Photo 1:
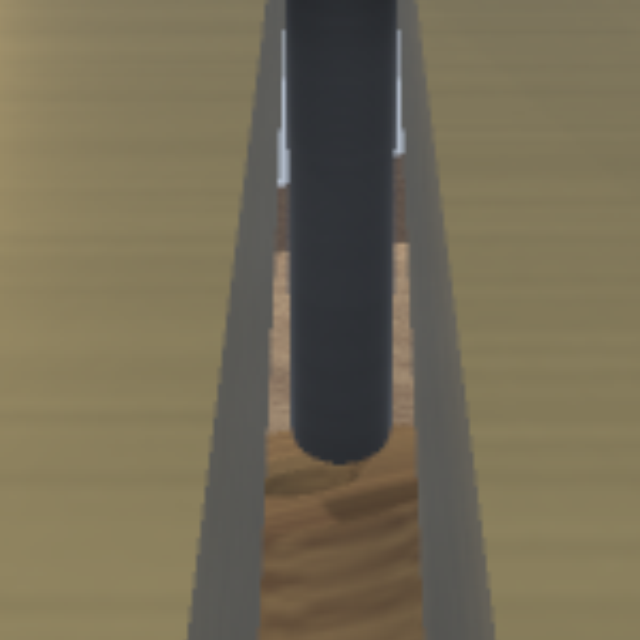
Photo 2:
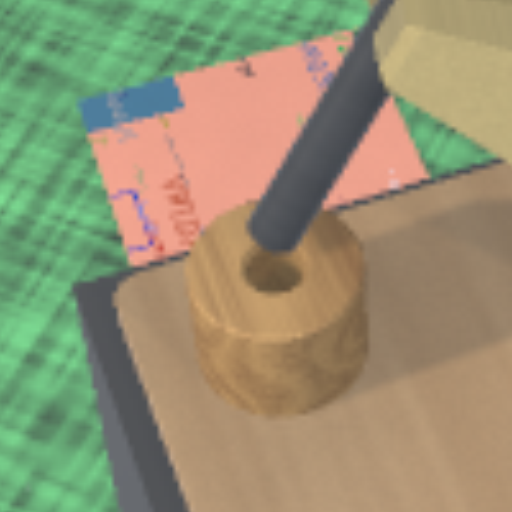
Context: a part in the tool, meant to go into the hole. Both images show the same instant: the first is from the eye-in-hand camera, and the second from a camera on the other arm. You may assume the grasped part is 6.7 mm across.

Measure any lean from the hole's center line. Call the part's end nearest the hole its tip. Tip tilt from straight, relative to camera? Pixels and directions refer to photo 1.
29° away from the camera.

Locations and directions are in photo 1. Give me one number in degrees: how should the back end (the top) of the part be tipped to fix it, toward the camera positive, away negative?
-29°

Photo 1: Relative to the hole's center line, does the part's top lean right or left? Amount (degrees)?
5 degrees right

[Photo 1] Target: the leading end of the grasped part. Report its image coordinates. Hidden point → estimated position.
(341, 425)

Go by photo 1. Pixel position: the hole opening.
(305, 473)

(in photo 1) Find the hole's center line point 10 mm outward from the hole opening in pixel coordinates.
(286, 320)

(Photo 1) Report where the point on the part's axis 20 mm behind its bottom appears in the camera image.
(341, 177)

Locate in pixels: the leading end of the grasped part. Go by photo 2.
(272, 233)

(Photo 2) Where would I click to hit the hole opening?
(275, 265)

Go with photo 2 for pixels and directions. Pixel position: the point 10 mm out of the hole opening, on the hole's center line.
(270, 214)

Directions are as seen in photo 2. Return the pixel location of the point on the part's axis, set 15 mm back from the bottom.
(325, 146)

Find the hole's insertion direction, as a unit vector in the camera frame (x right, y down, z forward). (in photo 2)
[0.04, 0.63, 0.78]

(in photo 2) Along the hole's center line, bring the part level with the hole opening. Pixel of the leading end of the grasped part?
(273, 248)

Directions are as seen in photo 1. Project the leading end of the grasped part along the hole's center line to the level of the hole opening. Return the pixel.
(346, 468)

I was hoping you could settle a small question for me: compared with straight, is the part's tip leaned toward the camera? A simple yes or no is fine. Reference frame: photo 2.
Yes
